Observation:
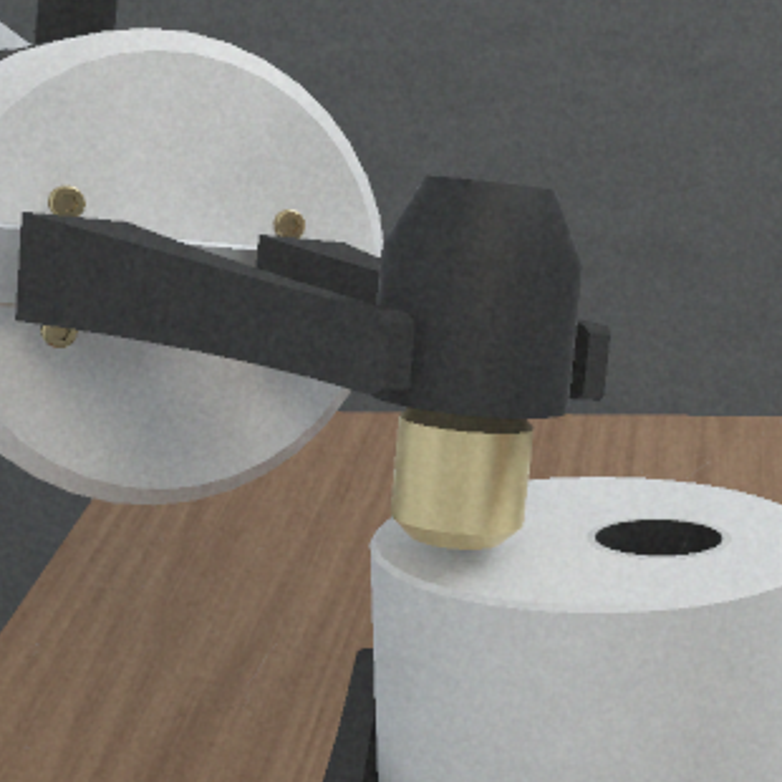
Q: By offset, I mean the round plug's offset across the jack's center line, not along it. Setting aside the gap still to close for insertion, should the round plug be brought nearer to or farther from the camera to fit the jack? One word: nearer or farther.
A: farther
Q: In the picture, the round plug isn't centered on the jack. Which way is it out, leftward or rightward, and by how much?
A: Leftward, 21.2 mm
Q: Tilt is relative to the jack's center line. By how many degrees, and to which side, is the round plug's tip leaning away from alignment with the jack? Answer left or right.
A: 6 degrees, left
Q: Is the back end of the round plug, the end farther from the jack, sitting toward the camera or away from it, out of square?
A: Away from it
